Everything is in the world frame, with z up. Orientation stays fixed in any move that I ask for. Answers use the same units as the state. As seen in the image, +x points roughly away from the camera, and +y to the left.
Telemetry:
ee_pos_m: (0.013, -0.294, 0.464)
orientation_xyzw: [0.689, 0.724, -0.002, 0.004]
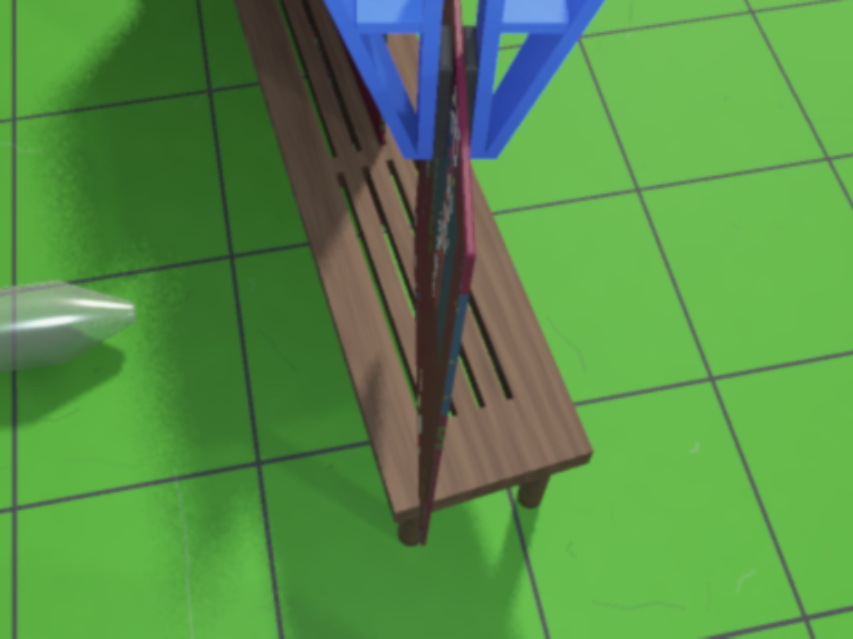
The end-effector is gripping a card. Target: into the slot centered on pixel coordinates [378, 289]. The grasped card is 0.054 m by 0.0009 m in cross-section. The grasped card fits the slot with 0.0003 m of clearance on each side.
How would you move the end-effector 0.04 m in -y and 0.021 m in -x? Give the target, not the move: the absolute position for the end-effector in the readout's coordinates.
(-0.008, -0.334, 0.464)
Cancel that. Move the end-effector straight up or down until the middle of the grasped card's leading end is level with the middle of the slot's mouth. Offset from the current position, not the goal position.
(0.000, 0.000, -0.017)
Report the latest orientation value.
[0.689, 0.724, -0.002, 0.004]
